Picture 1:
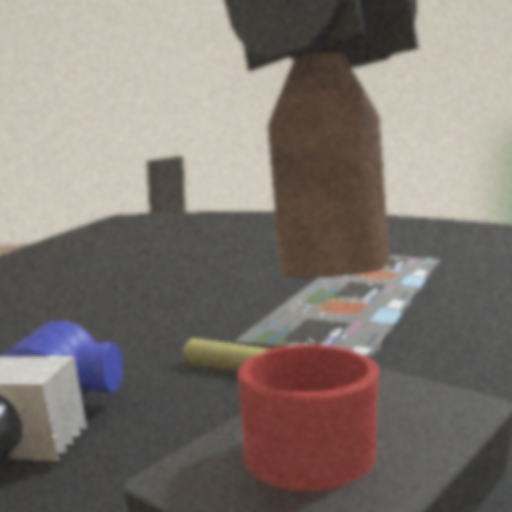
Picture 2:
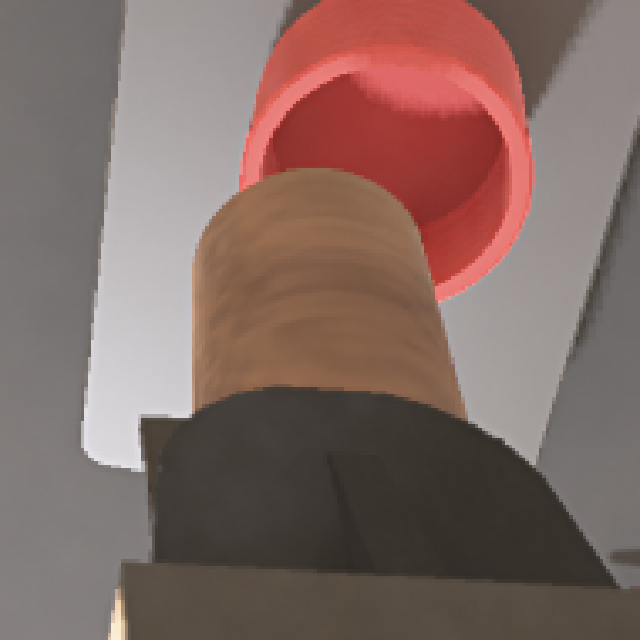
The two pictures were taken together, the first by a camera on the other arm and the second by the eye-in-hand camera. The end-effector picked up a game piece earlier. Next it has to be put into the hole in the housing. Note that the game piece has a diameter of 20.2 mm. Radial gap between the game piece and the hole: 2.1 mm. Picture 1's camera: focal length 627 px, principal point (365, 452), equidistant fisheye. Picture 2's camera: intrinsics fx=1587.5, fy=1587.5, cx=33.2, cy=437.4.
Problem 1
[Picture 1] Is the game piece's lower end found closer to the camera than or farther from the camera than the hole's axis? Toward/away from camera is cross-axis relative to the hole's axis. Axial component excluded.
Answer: closer
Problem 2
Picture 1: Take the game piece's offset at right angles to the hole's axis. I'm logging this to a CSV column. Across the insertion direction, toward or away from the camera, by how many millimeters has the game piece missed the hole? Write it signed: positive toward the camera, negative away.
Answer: 3.8
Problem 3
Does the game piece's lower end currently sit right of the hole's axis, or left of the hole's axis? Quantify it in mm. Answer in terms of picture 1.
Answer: right, 5.1 mm
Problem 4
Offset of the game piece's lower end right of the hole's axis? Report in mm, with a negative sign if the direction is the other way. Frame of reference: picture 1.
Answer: 5.1
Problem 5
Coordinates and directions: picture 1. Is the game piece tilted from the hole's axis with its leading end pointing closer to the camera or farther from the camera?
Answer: closer
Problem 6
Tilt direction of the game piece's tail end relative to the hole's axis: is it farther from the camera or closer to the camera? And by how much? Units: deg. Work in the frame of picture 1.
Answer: farther, 5°
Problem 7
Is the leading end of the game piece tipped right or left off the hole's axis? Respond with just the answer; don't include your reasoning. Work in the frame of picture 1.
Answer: right
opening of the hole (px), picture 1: (308, 367)
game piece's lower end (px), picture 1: (335, 269)
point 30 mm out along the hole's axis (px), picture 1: (307, 219)
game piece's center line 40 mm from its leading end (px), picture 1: (318, 56)
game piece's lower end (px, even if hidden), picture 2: (307, 270)
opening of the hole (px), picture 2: (383, 186)
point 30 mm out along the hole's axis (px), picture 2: (377, 331)
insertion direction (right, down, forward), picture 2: [0.20, -0.53, 0.82]
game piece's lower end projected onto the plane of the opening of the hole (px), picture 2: (319, 175)
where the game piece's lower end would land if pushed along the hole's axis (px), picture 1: (334, 374)
